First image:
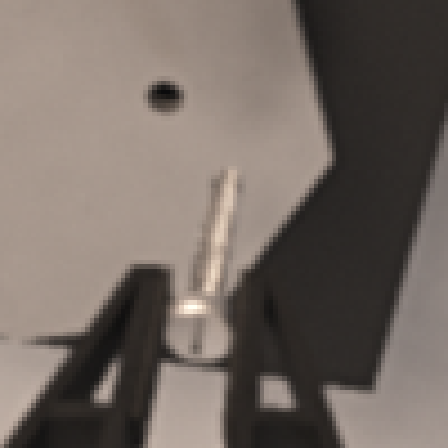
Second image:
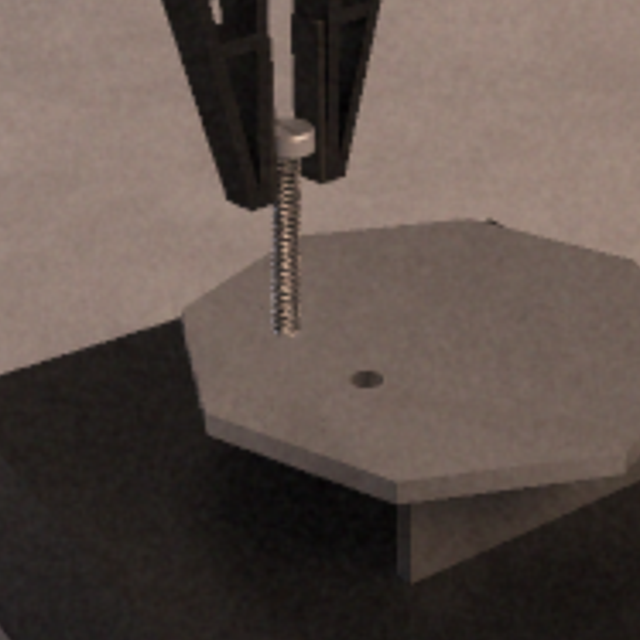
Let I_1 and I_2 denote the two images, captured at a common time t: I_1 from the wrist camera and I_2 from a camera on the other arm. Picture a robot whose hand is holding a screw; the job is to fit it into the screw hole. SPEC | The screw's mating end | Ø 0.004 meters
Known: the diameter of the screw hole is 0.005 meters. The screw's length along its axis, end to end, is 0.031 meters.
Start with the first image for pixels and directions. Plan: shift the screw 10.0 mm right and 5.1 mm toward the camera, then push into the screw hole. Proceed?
Not yet. That move goes the wrong way. Move the screw 10.0 mm left and 5.1 mm toward the camera. Then slide it straight in.
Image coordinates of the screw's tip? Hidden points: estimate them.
(227, 180)
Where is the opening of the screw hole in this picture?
(165, 97)
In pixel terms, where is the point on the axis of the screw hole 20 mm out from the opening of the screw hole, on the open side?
(143, 182)
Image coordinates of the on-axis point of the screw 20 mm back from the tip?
(209, 274)
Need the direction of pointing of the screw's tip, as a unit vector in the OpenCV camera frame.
[0.04, -0.46, 0.89]
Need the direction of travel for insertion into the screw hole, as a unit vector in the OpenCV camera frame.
[0.02, -0.49, 0.87]
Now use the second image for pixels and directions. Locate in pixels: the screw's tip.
(286, 330)
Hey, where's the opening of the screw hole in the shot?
(366, 379)
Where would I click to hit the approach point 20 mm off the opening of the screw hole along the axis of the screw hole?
(365, 255)
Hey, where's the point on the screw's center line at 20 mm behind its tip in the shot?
(286, 202)
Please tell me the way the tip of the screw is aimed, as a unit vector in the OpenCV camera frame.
[-0.02, 0.88, 0.47]
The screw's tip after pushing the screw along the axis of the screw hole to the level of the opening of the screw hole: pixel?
(288, 383)
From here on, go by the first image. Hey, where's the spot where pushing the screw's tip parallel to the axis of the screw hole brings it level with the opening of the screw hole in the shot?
(232, 144)
